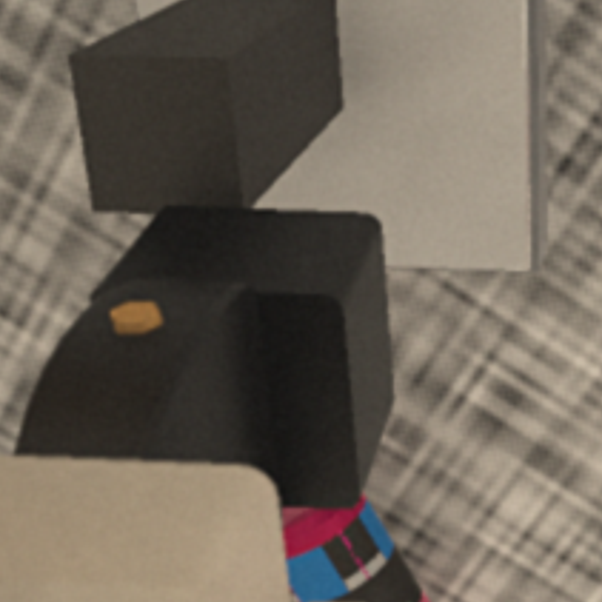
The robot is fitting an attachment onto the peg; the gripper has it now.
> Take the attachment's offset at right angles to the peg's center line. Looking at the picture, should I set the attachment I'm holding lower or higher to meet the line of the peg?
higher
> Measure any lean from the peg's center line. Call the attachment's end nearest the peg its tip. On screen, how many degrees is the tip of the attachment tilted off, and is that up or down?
6°, up
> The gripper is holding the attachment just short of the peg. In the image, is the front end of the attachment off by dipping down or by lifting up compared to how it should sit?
up
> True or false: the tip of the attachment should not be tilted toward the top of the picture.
True
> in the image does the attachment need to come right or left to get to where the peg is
left
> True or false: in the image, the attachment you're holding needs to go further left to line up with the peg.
True
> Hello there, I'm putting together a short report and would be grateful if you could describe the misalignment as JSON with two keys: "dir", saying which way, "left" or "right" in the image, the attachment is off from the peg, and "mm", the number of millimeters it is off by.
{"dir": "right", "mm": 13.3}
